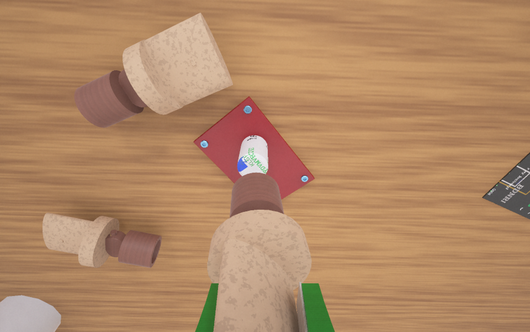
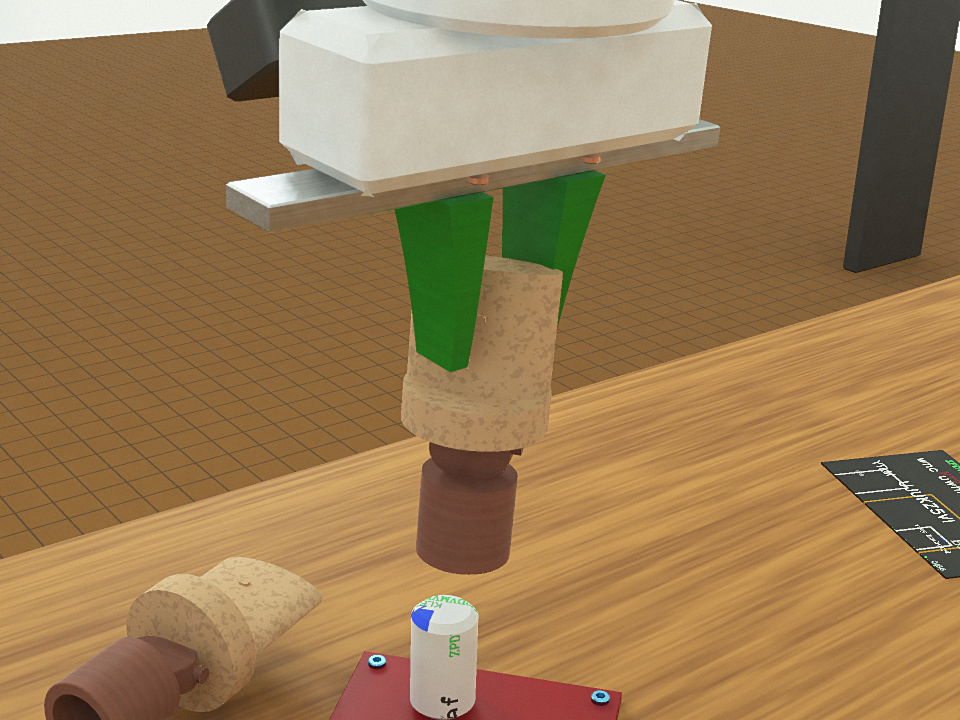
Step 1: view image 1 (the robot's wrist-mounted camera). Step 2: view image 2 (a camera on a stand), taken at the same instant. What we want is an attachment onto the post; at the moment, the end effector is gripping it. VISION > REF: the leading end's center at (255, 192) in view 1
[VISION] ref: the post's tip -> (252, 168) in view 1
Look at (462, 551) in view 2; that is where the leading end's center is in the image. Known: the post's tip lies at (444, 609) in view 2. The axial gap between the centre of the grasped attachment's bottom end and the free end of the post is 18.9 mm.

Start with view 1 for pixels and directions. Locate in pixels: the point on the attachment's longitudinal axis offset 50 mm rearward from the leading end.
(260, 275)
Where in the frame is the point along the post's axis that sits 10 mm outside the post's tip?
(251, 177)
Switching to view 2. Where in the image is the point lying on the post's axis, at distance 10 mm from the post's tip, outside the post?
(445, 577)
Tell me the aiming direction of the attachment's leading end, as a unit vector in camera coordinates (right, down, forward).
[-0.08, 0.93, 0.35]
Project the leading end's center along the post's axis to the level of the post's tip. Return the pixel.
(460, 612)
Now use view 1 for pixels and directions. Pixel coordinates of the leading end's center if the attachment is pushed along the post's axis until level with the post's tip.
(256, 174)
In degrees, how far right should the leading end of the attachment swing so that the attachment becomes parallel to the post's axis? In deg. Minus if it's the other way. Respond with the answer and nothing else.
4
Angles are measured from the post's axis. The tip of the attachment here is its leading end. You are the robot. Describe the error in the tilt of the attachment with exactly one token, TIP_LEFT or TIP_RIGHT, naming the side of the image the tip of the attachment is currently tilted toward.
TIP_LEFT
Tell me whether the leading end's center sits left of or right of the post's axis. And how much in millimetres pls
right, 2.7 mm
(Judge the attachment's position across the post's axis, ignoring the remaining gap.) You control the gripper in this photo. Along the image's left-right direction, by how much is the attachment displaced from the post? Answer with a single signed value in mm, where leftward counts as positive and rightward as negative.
-2.7 mm
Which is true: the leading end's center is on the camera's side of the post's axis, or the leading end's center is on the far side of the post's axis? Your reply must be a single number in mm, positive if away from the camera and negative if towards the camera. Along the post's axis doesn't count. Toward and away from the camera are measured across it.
3.6
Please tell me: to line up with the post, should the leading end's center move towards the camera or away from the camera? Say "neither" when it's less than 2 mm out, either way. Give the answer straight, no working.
towards
